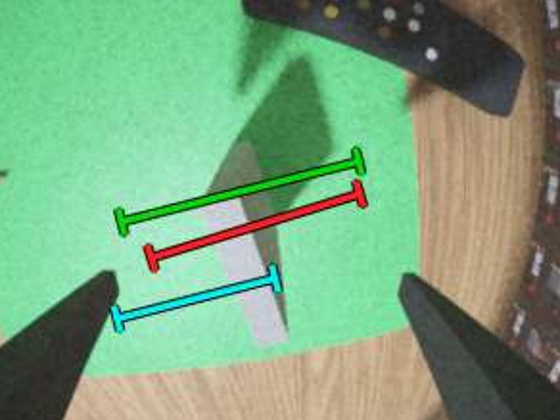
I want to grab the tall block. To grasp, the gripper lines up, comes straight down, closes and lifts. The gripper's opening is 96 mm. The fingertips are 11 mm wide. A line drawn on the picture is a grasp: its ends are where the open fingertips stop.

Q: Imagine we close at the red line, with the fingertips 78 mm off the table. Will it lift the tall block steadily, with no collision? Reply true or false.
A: true
